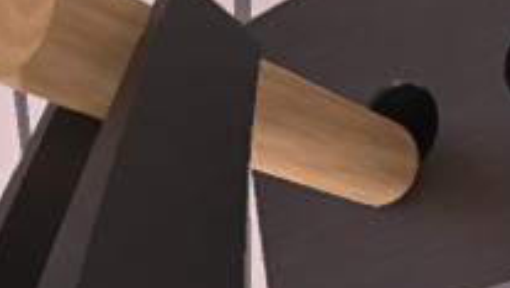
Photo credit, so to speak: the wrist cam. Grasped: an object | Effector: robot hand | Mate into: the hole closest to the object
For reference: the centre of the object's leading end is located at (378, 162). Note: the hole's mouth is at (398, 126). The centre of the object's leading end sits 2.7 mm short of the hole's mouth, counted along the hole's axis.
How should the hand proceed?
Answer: Tilt the object's rear end 3 deg toward the bottom of the picture and 10 deg to the far side, pivoting on its tip. Move the object 6.9 mm toward the top of the picture. Then push it straight in.
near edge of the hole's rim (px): (433, 137)
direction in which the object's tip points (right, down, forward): [0.42, 0.27, 0.87]
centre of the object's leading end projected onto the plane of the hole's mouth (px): (388, 165)
